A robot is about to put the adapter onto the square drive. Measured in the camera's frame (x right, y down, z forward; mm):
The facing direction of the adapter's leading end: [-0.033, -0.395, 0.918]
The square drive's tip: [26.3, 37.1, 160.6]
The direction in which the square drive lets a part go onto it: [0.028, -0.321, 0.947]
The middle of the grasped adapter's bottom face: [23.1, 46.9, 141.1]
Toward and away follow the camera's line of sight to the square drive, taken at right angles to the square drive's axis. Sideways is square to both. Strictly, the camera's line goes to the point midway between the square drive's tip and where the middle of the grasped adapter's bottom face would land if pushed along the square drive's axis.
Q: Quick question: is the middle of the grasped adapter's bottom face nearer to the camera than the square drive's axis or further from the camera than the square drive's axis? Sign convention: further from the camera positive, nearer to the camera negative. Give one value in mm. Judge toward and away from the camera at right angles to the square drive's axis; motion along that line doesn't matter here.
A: +2
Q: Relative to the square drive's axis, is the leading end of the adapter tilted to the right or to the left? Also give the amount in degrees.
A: 2° left
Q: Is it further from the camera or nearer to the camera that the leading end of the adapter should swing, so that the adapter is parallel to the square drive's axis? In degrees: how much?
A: 5° further
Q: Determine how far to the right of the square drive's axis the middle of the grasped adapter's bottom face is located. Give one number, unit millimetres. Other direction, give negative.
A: -3
